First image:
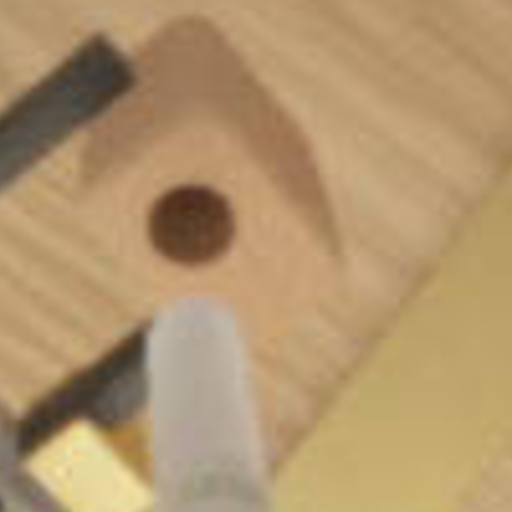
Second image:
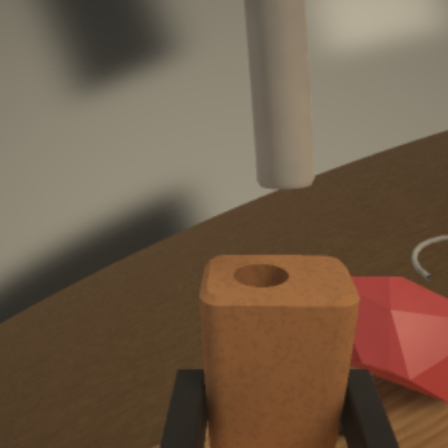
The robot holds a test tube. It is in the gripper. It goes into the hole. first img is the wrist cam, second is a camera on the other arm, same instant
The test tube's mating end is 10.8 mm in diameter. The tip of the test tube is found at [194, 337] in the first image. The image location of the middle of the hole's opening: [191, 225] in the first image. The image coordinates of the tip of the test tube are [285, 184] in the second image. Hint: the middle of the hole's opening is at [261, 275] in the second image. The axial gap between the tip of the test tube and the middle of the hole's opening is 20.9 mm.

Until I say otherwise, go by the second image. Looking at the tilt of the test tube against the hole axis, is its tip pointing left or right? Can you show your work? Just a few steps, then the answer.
Tip at [285, 184]
30 mm back along its center line: [276, 29]
If it were straight, that would be at [289, 27]
The difference has a component of 12.5 px left
At about 5.69 px/mm, that's 12.5 / 5.69 = 2.2 mm
Its tail end leans asin(2.2 / 30) = 4° that way, so its tip points right
So: Right

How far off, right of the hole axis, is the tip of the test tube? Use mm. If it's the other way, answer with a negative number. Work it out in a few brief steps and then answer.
Tip at [285, 184], hole at [261, 275]
Gap along the axis ≈ 20.9 mm
Pushed straight in, it lands at [282, 282]
Its miss has a component of 21.3 px right
Scale that way ≈ 4.72 px/mm
Offset = 21.3 / 4.72 = 4.5 mm
So: 4.5

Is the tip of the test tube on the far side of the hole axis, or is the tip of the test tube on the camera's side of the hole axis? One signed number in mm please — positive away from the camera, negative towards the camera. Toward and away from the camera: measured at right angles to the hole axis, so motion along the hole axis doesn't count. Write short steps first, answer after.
The second image: tip at [285, 184], hole at [261, 275]
The first image: tip at [194, 337], hole at [191, 225]
Let g be the gap along the axis, d the offset away from the second image's camera, and s the offset to the right in the second image
s ≈ 4.5 mm
In the second image it looks 17.5 mm out along the axis: 0.91 g + 0.42 d - 0.01 s = 17.5
In the first image it looks -0.8 mm across the axis (right is positive): 0.86 d + 0.51 s = -0.8
Solving: g = 20.9 mm, d = -3.6 mm
So: -3.6

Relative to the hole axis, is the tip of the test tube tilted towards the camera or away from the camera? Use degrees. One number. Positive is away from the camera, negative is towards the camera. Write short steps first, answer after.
If it were straight, the test tube would be seen about 77° from end-on
It's seen about 80° from end-on
Its tail end leans 80 - 77 = 3° away from the camera, so its tip points towards the camera
So: -3
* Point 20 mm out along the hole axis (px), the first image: [196, 291]
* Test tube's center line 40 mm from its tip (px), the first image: [211, 491]
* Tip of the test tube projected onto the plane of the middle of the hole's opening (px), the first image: [188, 266]

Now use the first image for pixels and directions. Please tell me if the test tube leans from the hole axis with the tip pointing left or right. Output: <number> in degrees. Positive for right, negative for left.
-1
